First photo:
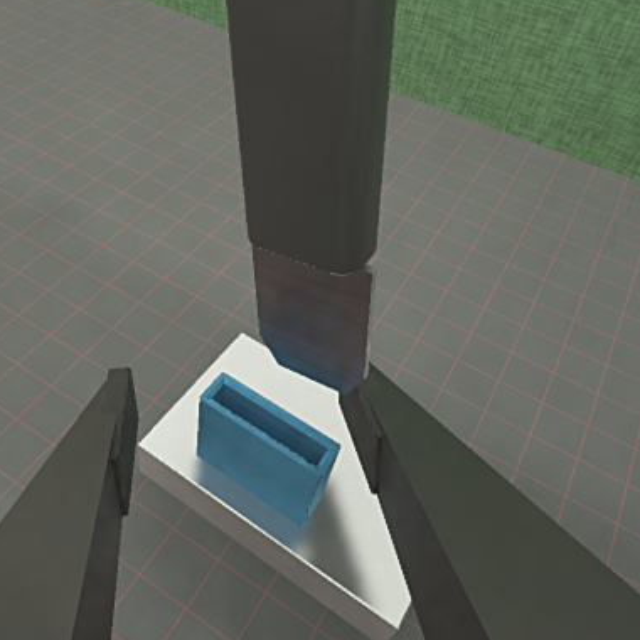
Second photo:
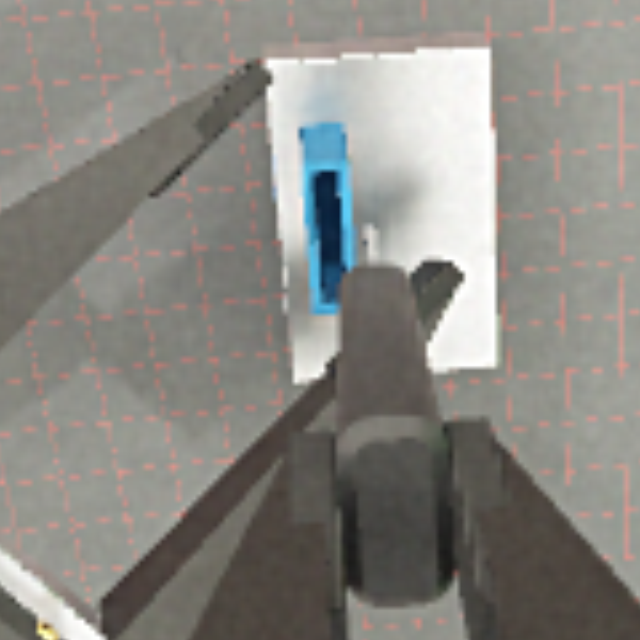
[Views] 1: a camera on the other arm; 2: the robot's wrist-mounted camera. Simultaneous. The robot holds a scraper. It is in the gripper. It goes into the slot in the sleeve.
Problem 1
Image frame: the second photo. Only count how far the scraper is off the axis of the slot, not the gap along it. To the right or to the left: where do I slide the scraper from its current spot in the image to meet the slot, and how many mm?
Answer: To the left, 7.9 mm
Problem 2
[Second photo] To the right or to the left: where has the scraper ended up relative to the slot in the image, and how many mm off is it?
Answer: To the right, 7.9 mm
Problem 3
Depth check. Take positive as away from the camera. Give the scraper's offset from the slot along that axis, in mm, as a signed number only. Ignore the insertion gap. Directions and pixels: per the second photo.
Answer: +4.8
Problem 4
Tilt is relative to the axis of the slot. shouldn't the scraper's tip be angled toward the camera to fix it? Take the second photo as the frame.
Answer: yes
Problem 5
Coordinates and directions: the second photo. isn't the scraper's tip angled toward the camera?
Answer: no
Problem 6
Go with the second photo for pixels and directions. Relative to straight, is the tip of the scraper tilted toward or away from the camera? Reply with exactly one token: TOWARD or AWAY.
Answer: AWAY
